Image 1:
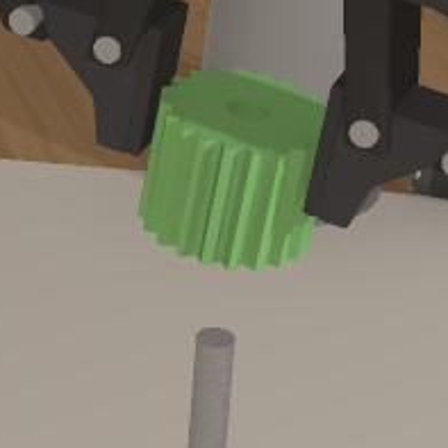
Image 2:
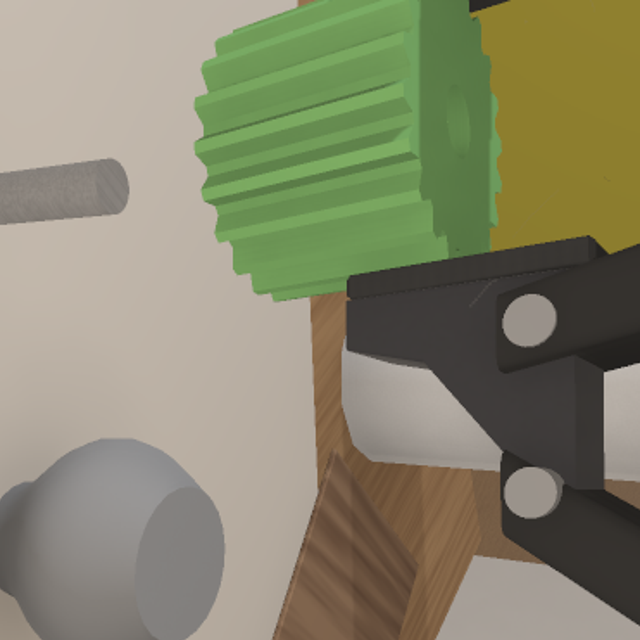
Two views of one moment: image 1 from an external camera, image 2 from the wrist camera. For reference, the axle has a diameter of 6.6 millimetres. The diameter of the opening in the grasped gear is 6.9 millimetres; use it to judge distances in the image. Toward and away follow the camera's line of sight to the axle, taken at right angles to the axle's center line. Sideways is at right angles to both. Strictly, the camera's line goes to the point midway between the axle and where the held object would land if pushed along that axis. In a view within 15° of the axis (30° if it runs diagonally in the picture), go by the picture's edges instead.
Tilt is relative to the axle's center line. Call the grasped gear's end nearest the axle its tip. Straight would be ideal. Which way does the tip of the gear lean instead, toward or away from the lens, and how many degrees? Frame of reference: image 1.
Away from the lens, 2°
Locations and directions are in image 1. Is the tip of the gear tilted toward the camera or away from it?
away
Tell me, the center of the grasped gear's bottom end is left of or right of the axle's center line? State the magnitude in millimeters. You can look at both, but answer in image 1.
Left, 0.1 mm
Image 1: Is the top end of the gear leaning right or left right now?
Right
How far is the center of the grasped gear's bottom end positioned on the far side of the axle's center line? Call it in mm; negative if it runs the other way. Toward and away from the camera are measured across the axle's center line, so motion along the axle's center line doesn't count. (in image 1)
0.0
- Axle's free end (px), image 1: (215, 337)
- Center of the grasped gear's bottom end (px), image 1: (223, 224)
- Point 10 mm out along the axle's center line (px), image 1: (219, 286)
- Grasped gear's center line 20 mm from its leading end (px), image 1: (246, 119)
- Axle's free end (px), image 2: (112, 186)
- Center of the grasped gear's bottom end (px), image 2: (265, 170)
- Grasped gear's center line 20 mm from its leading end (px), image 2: (440, 126)
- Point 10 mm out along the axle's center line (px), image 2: (178, 179)
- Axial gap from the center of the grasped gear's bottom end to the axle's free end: 22.0 mm
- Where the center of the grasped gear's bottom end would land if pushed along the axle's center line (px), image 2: (113, 187)
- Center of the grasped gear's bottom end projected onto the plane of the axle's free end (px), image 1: (215, 337)
